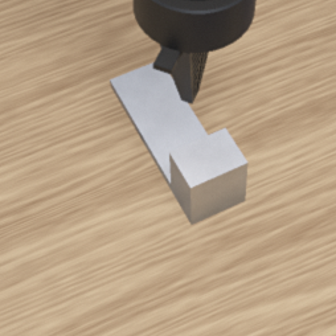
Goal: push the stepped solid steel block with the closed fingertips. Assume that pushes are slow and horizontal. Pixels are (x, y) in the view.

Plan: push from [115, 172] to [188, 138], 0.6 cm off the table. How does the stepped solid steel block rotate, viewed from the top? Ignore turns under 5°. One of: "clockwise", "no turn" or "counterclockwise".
clockwise
